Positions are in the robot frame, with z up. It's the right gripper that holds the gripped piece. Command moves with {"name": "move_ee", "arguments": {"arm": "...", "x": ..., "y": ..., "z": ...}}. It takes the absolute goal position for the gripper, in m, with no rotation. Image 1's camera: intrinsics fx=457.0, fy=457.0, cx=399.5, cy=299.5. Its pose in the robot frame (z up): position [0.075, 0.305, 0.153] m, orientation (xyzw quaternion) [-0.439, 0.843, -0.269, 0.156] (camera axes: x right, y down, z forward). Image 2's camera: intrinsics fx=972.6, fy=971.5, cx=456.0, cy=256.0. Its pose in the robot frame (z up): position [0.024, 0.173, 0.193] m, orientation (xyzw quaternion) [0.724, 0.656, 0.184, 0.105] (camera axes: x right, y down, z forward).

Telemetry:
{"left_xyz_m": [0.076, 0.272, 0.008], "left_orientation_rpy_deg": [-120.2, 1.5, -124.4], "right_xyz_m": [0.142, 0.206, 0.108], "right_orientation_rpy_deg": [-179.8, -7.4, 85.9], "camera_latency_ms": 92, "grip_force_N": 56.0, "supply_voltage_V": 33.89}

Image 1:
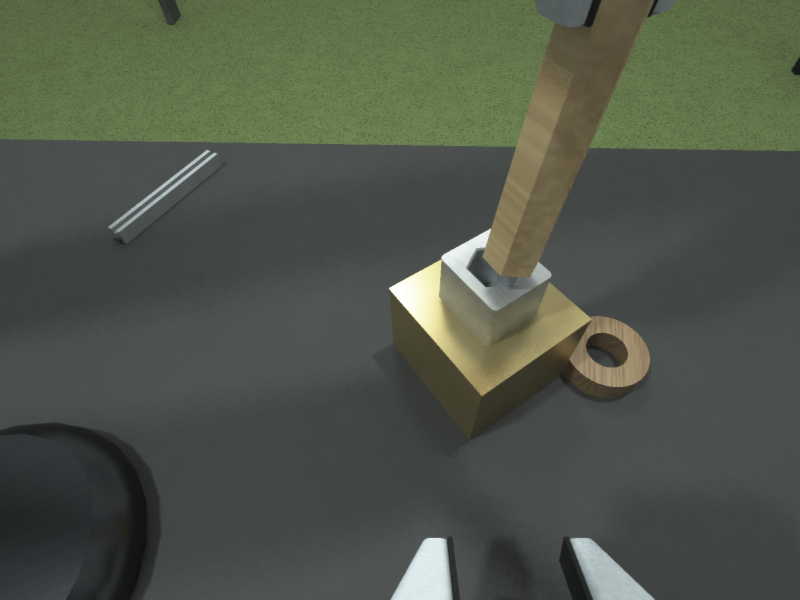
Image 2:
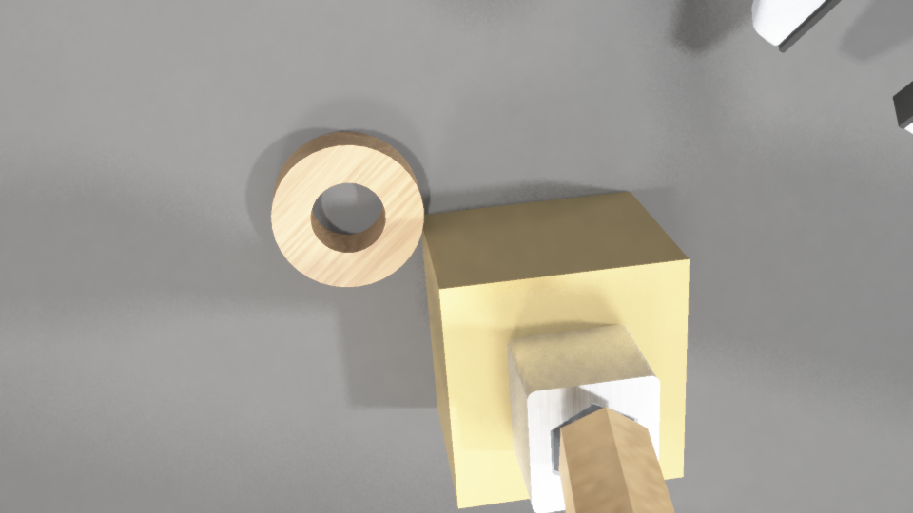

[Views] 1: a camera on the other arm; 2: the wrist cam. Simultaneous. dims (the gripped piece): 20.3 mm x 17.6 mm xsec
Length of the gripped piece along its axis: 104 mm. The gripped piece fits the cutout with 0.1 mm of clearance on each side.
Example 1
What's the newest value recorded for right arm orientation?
[-179.8, -7.4, 85.9]
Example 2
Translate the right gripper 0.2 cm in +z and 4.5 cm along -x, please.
{"name": "move_ee", "arguments": {"arm": "right", "x": 0.097, "y": 0.206, "z": 0.110}}
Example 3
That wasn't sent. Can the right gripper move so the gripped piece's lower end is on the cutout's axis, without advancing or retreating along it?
{"name": "move_ee", "arguments": {"arm": "right", "x": 0.148, "y": 0.207, "z": 0.108}}
